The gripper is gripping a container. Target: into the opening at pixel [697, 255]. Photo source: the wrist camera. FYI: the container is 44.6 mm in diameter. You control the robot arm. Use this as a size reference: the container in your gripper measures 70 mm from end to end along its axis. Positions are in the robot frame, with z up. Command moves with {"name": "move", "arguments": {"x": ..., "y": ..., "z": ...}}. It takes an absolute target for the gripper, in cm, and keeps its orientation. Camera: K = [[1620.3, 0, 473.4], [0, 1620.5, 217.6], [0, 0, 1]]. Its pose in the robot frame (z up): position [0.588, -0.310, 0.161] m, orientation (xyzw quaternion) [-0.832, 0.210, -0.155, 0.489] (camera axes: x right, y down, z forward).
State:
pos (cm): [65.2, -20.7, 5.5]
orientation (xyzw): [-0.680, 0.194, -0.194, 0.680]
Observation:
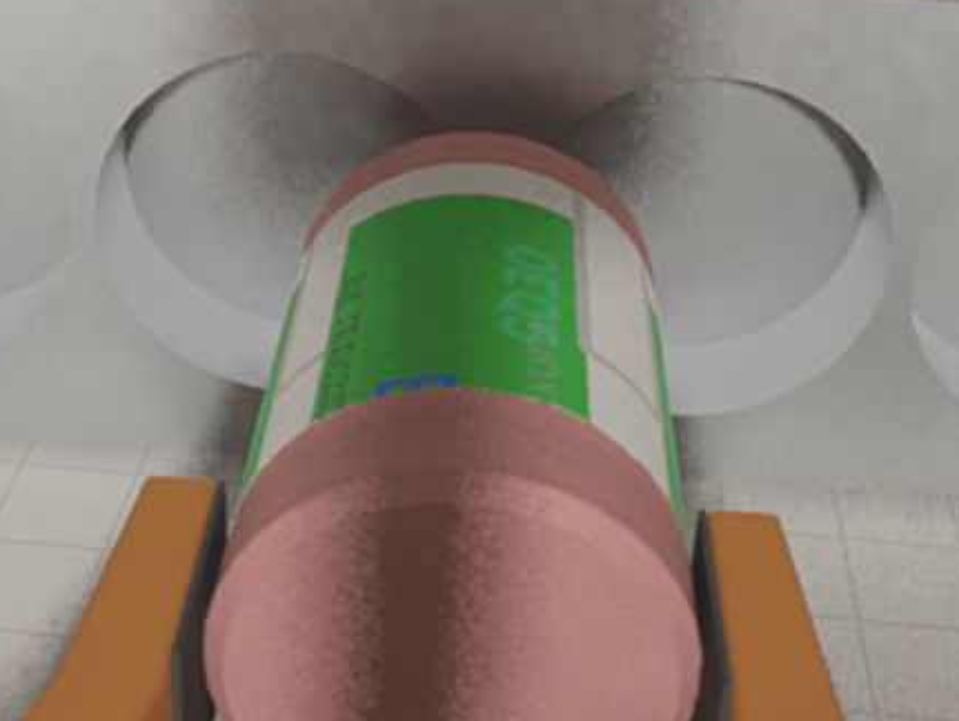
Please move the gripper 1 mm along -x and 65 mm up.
{"name": "move", "arguments": {"x": 65.1, "y": -20.7, "z": 12.0}}

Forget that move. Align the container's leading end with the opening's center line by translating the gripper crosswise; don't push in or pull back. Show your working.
Now at [65.2, -20.7, 5.5]
Move by [2.4, -1.5, 0.1]
x: 65.2 + 2.4 = 67.6
y: -20.7 - 1.5 = -22.2
z: 5.5 + 0.1 = 5.6
Answer: {"name": "move", "arguments": {"x": 67.6, "y": -22.2, "z": 5.6}}
